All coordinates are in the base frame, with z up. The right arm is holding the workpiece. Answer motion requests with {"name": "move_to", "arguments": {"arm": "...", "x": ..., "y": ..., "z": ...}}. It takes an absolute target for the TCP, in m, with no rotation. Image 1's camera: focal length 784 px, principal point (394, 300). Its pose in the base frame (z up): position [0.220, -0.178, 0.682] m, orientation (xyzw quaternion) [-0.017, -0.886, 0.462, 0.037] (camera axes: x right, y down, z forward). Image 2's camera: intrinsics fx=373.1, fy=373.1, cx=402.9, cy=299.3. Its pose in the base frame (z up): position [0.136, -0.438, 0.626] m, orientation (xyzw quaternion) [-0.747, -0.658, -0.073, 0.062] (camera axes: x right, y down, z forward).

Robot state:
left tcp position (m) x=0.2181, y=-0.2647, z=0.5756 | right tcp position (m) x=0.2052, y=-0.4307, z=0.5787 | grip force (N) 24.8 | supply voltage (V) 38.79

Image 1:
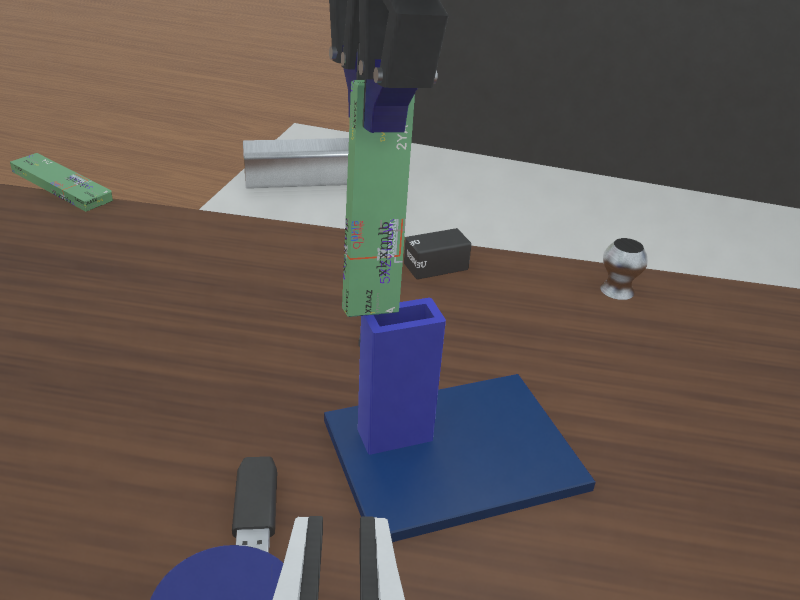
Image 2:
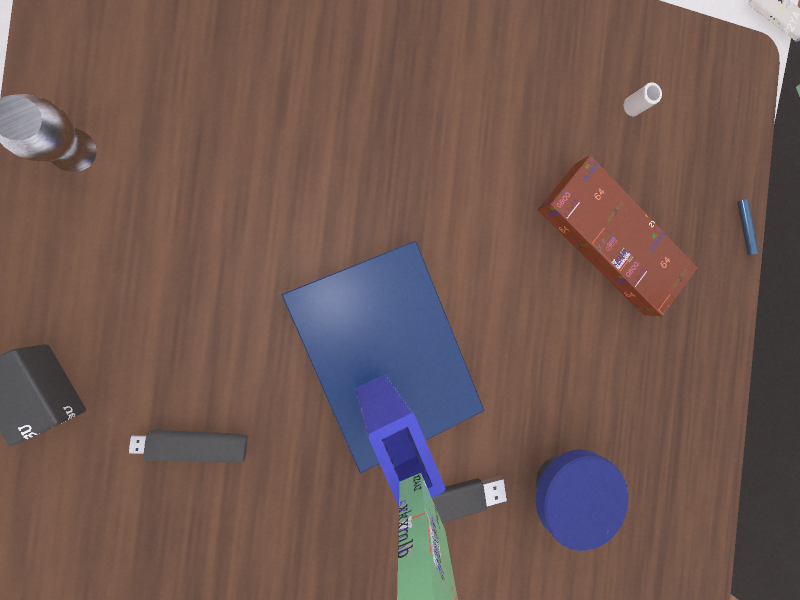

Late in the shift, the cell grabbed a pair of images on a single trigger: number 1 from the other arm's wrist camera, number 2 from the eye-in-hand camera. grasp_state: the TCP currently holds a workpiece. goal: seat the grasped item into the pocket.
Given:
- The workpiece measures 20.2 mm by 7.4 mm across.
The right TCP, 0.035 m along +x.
{"name": "move_to", "arguments": {"arm": "right", "x": 0.2402, "y": -0.4307, "z": 0.5787}}
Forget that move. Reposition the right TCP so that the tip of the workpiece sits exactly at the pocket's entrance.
{"name": "move_to", "arguments": {"arm": "right", "x": 0.1924, "y": -0.4332, "z": 0.5753}}
